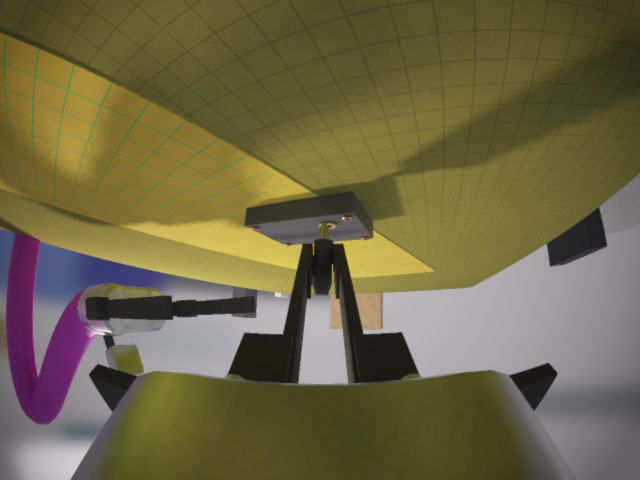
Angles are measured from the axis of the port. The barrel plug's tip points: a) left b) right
b
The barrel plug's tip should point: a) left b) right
a
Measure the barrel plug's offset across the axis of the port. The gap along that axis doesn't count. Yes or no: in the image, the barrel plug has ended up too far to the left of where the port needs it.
Yes
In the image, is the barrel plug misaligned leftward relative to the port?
Yes
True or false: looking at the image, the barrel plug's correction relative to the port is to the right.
True
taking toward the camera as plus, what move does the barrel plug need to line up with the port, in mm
-13.1 mm
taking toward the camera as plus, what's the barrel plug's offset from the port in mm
+13.1 mm
